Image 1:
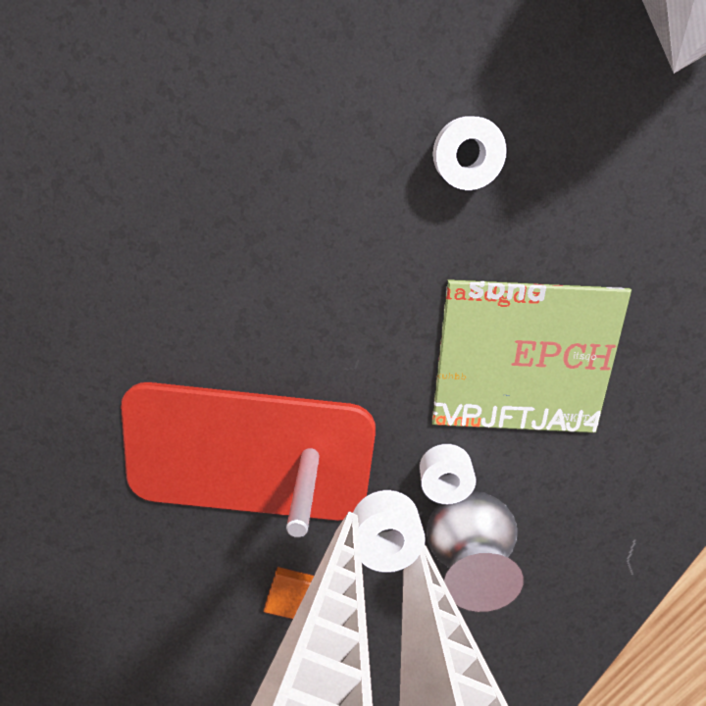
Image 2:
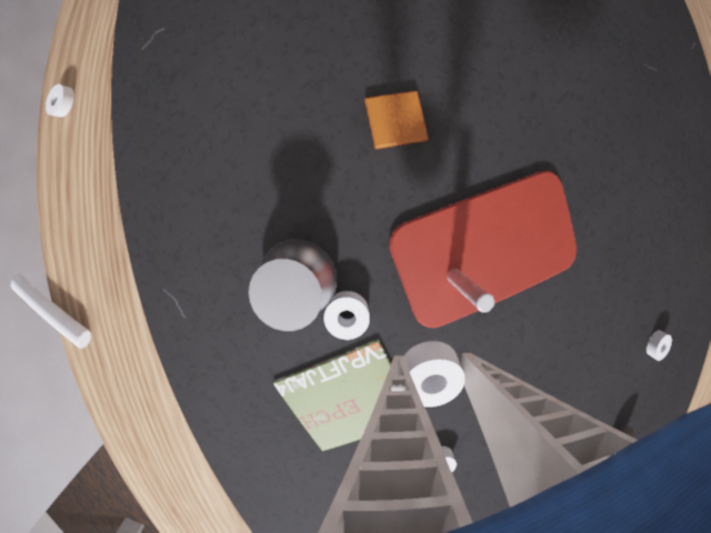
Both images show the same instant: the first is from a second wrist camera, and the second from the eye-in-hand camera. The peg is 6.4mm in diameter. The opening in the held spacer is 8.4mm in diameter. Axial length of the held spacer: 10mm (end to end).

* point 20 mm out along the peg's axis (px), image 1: [287, 583]
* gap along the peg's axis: 4 mm
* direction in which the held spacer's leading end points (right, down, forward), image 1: [-0.07, -0.29, 0.95]
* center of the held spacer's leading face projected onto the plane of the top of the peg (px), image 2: [426, 358]
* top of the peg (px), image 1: [296, 529]
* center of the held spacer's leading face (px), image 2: [429, 364]
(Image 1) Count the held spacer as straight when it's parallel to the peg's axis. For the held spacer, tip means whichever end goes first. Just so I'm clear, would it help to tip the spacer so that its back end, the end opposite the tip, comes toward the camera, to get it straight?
No
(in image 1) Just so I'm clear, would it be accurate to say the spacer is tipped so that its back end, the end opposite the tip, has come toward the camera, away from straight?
Yes
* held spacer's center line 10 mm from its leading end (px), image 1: [389, 541]
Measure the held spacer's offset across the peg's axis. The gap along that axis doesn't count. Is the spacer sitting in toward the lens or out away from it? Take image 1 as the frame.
in
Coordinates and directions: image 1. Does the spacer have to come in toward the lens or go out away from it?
out
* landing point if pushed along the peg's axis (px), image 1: [384, 509]
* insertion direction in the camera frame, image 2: [0.00, -0.21, 0.98]
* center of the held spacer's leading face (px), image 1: [384, 519]
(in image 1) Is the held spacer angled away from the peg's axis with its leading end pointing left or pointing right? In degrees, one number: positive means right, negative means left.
-5
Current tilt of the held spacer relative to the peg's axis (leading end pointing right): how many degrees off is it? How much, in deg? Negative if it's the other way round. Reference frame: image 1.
-5
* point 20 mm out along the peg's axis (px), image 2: [512, 326]
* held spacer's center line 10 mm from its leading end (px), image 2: [434, 384]
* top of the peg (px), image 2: [486, 303]
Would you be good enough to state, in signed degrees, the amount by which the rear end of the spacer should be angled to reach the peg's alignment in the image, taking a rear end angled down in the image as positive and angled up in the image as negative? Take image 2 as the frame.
-8°
